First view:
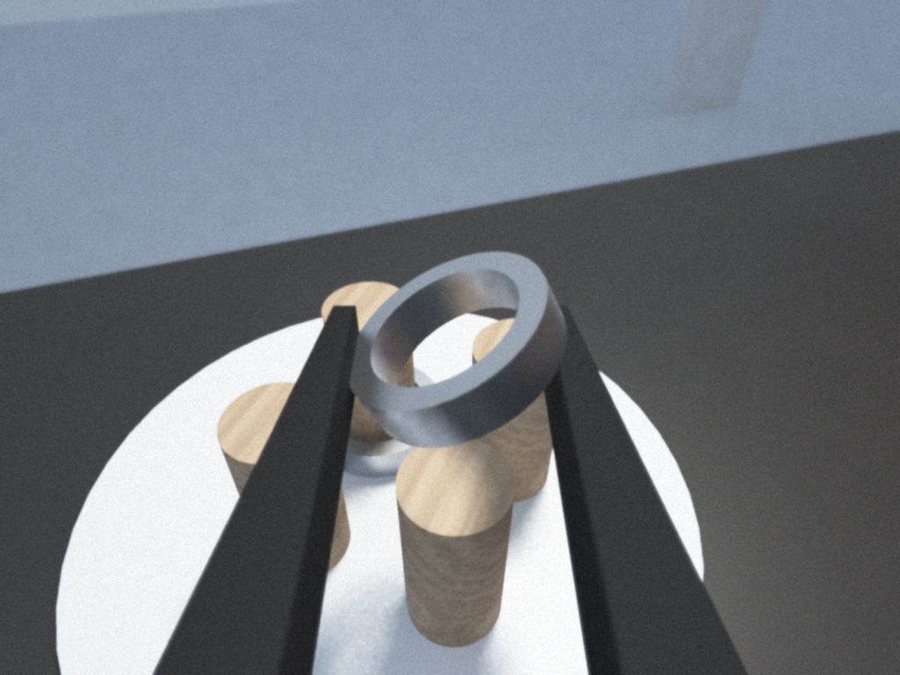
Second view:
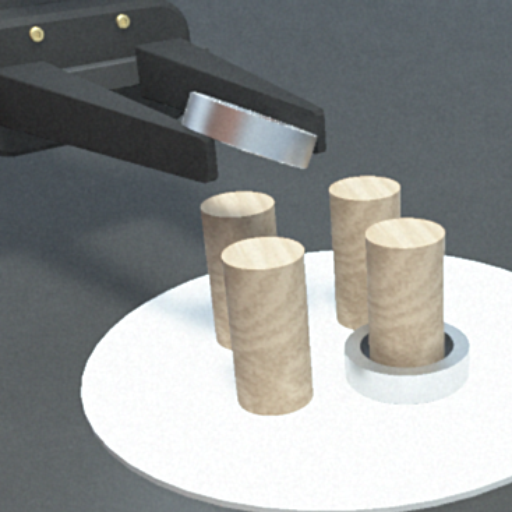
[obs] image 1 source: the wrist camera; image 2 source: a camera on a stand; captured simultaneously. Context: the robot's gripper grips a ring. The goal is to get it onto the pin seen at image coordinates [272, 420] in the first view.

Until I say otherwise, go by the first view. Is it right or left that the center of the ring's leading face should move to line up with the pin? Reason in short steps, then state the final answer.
Bottom at x=466, y=361, pin at x=272, y=420
Gap along the axis ≈ 21.6 mm
Pushed straight on, it lands at x=464, y=437
Its miss has a component of 187.8 px right
Scale that way ≈ 4.79 px/mm
Offset = 187.8 / 4.79 = 39.2 mm
So: left
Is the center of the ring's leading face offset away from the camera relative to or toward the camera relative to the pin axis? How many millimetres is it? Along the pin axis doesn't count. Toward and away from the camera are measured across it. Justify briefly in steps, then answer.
The first view: bottom at x=466, y=361, pin at x=272, y=420
The second view: bottom at x=244, y=146, pin at x=364, y=187
Let g be the gap along the axis, d the offset away from the first view's camera, and s the offset to the right in the first view
s ≈ 39.2 mm
In the first view it looks 0.1 mm out along the axis: 0.69 g + 0.71 d - 0.15 s = 0.1
In the second view it looks 13.4 mm out along the axis: 0.94 g - 0.21 d - 0.25 s = 13.4
Solving: g = 21.8 mm, d = -12.8 mm
So: 12.8 mm toward
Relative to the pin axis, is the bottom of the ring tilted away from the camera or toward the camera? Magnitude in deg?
7° toward
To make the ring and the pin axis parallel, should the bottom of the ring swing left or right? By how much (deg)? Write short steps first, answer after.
Bottom at x=466, y=361
10 mm back along its center line: x=442, y=323
If it were straight, that would be at x=467, y=320
The difference has a component of 24.1 px left
At about 5.63 px/mm, that's 24.1 / 5.63 = 4.3 mm
Its top leans asin(4.3 / 10) = 25° that way, so its bottom points right
So: 25° left
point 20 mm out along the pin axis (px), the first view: x=253, y=351
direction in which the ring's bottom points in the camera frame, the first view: [0.44, 0.69, 0.57]
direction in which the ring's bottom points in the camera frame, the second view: [-0.33, 0.92, 0.19]
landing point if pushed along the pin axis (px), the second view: x=251, y=214
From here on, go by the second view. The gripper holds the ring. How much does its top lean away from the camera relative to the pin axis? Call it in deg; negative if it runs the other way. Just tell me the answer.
15
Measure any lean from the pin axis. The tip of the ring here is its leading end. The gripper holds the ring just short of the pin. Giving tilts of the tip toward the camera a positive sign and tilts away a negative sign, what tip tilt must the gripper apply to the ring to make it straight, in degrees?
-15°
